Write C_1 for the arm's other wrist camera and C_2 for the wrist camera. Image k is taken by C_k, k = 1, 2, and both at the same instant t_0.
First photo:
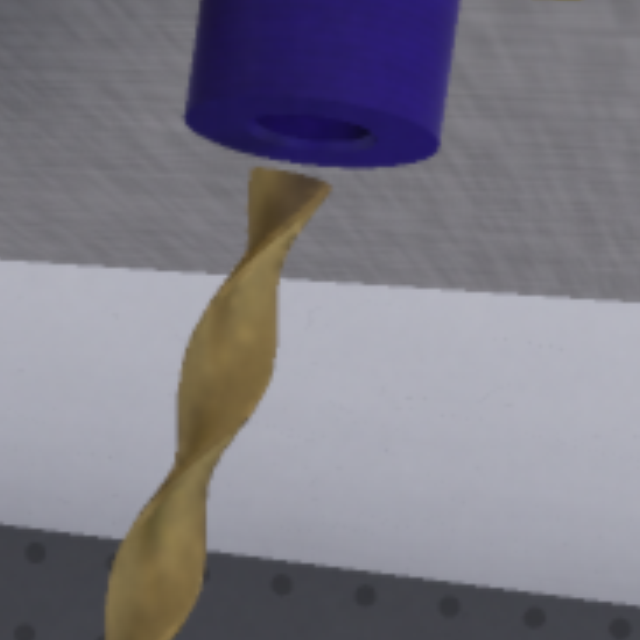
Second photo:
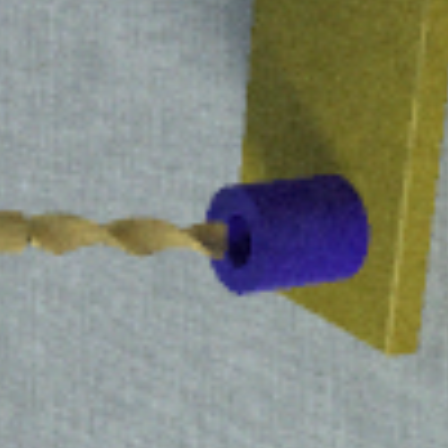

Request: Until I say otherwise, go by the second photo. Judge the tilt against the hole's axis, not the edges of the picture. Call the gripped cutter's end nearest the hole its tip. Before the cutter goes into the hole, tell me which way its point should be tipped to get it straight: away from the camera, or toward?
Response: Toward

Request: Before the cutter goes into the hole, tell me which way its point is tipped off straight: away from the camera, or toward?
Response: Away

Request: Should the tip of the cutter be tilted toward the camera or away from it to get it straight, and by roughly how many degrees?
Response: Toward the camera, 8.2°

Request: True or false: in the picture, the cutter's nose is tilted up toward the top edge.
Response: False

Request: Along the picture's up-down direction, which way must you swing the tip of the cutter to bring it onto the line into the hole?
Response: Upward

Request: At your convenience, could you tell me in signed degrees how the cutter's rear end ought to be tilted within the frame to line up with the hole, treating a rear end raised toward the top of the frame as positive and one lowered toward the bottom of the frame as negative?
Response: -7.4°

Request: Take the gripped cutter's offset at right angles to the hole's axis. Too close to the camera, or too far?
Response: Too close.

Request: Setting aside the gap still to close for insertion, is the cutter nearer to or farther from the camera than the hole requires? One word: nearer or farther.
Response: nearer
